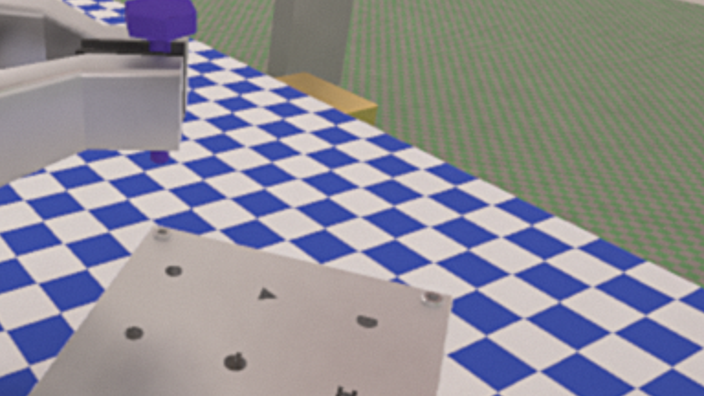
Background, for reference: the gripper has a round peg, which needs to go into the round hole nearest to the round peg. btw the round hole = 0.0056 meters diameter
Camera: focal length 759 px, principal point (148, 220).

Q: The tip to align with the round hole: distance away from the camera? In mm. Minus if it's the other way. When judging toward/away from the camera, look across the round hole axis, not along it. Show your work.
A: Tip at (159, 160), round hole at (173, 271)
Gap along the axis ≈ 38.6 mm
Pushed straight in, it lands at (159, 270)
Its miss has a component of 0.6 px further from the camera
Scale that way ≈ 2.03 px/mm
Offset = 0.6 / 2.03 = 0.3 mm
Final answer: -0.3
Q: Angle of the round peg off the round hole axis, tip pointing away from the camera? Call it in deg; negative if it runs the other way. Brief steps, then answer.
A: If it were straight, the round peg would be seen about 60° from end-on
It's seen about 60° from end-on
Its tail end leans 60 - 60 = 0°
Final answer: 0
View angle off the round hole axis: 52 deg
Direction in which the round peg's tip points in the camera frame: [0.00, 0.83, 0.56]
